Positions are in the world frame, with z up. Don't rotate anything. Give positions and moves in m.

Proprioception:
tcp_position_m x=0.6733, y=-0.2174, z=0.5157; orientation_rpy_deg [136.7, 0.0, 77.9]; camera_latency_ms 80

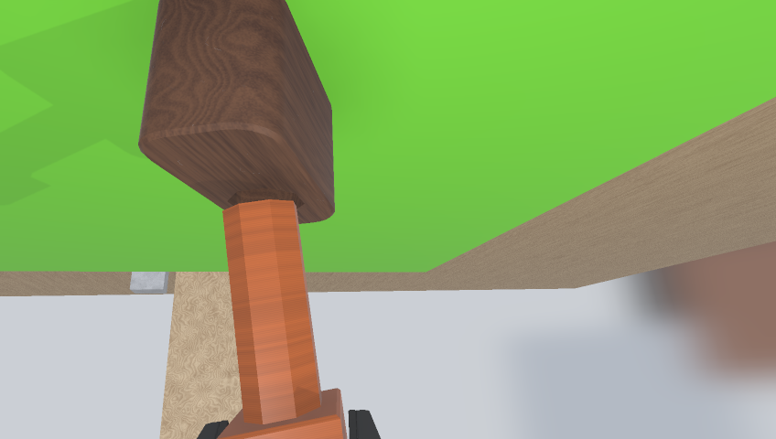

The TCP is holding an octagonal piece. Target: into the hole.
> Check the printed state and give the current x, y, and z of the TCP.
x=0.6733, y=-0.2174, z=0.5157

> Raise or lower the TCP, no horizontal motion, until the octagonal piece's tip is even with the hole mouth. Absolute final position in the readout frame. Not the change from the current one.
x=0.6733, y=-0.2174, z=0.5079
